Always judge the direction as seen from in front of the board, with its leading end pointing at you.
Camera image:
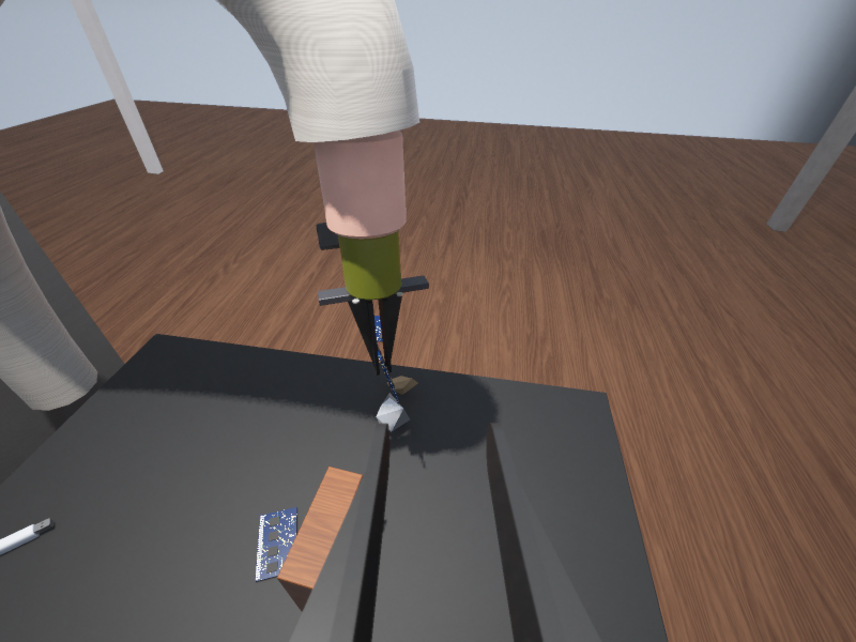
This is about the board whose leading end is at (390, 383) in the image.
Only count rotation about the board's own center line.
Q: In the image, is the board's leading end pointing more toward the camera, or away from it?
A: Toward
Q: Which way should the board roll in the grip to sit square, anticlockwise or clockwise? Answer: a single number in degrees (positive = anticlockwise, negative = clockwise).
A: -12
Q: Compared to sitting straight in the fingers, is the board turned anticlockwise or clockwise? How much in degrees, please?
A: Anticlockwise, 12°
